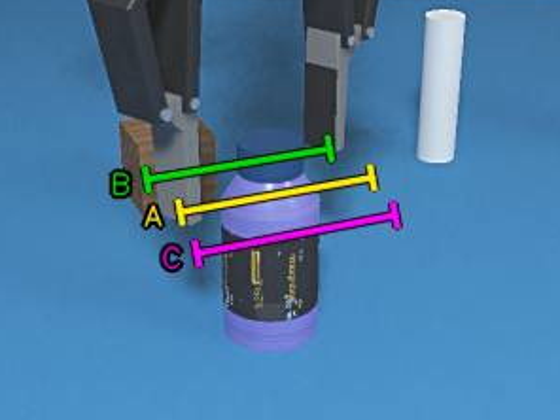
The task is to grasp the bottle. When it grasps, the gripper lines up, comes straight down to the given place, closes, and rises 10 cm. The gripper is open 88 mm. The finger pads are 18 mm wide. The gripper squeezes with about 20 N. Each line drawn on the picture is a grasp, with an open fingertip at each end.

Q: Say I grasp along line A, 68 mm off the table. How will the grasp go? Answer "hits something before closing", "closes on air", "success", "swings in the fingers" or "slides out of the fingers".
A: success
